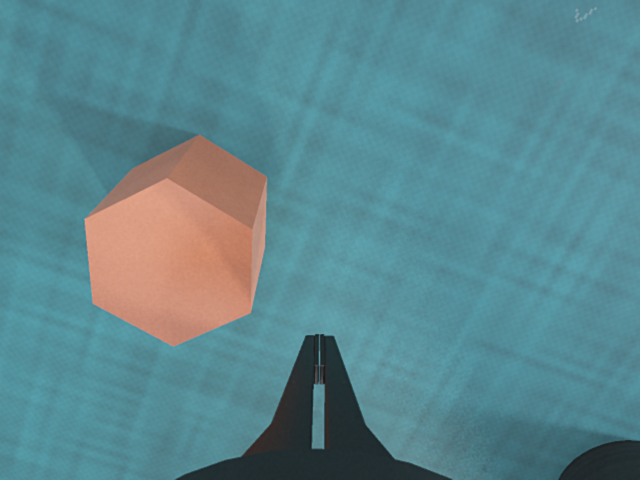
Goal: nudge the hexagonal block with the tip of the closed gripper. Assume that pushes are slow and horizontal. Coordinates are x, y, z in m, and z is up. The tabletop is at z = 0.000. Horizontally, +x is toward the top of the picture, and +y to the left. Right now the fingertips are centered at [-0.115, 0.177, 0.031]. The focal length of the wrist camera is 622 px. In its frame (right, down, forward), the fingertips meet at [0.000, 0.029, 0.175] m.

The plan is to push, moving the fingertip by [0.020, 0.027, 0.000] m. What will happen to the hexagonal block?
It slides along with almost no turn.
